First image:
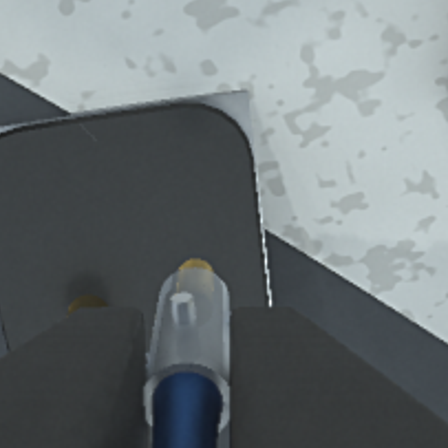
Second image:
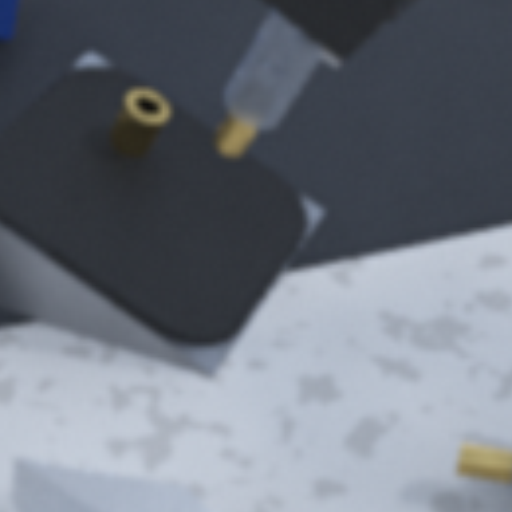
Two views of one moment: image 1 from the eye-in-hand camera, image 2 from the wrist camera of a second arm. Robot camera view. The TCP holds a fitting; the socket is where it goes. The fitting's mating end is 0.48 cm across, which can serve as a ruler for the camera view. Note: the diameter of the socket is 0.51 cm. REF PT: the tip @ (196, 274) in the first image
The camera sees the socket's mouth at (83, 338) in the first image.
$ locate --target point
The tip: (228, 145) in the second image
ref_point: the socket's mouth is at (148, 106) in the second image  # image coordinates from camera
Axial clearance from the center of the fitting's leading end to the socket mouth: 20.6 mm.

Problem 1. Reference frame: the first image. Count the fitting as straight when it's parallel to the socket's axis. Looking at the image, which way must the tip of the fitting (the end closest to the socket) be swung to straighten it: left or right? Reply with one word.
left
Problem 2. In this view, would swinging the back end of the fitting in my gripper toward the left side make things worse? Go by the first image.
Yes
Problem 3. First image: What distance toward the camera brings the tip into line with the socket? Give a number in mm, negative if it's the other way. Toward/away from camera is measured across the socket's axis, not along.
-22.8
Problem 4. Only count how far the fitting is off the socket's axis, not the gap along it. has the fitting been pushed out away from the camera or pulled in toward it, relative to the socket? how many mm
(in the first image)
pulled in toward the camera, 22.8 mm
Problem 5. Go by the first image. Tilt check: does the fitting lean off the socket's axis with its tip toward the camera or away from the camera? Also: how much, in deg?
0°
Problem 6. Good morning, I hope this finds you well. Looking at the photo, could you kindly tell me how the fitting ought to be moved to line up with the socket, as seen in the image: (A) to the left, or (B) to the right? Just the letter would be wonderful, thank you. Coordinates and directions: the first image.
A
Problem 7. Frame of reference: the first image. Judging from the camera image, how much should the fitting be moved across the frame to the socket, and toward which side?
15.2 mm toward the left
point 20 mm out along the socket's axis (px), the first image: (68, 401)
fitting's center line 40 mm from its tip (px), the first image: (184, 438)
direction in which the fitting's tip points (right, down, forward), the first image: [0.00, -0.46, 0.89]
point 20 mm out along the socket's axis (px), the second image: (191, 21)
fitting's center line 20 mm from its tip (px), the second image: (287, 49)
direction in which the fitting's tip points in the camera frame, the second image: [-0.41, 0.70, 0.59]
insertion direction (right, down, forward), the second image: [-0.39, 0.69, 0.61]
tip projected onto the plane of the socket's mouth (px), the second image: (177, 231)
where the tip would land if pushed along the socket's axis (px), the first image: (195, 222)
